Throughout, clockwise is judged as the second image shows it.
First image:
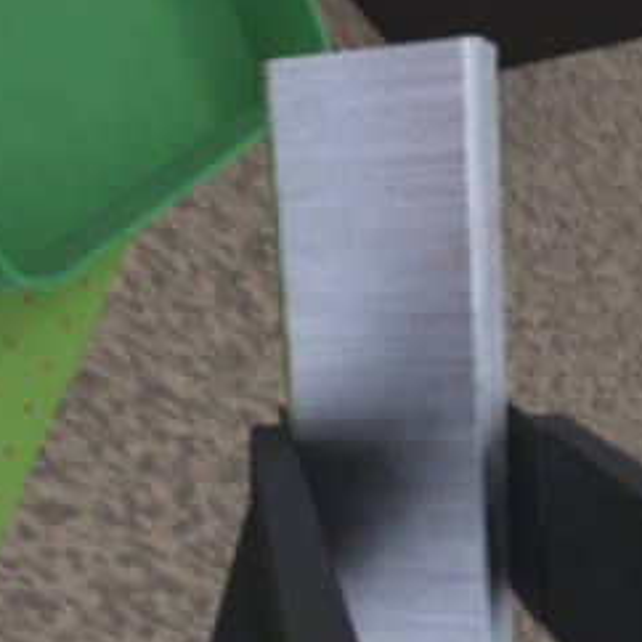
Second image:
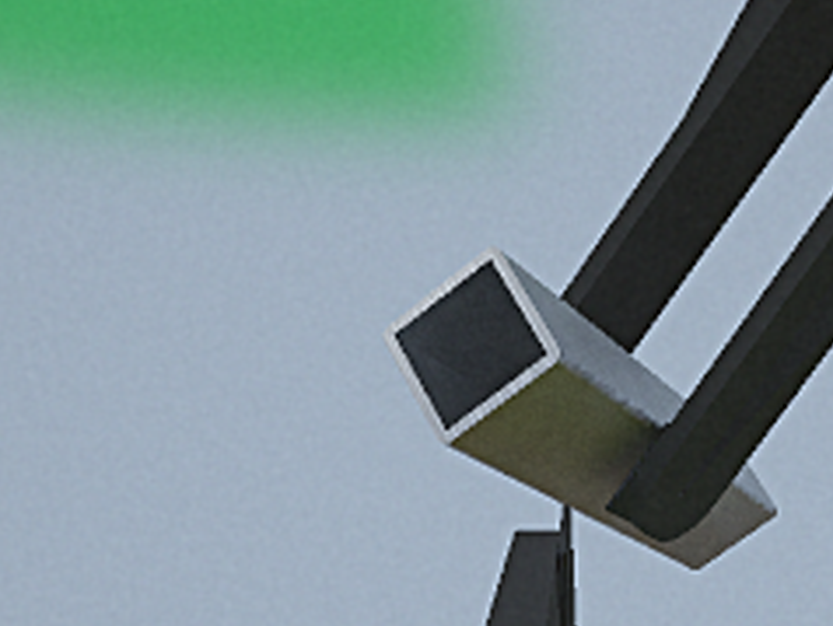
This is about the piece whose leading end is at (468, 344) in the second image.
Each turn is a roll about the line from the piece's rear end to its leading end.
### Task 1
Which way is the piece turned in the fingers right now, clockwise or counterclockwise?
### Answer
Clockwise
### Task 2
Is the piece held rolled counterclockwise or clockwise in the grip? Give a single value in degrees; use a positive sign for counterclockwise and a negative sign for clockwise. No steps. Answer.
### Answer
-20
